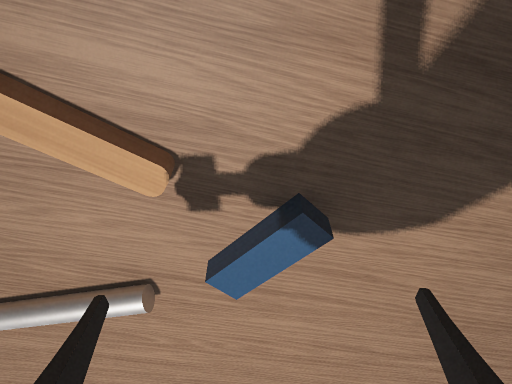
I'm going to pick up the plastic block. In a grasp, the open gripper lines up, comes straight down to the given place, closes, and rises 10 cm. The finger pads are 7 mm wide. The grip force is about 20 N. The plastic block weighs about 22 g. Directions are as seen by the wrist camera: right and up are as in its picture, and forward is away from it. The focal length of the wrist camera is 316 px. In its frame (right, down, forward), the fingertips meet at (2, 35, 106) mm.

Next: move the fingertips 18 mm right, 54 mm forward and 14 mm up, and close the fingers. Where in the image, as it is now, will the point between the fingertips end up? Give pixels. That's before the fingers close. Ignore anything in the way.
(295, 234)

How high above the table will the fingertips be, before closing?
9 mm

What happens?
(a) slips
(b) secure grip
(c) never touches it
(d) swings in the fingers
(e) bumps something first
b
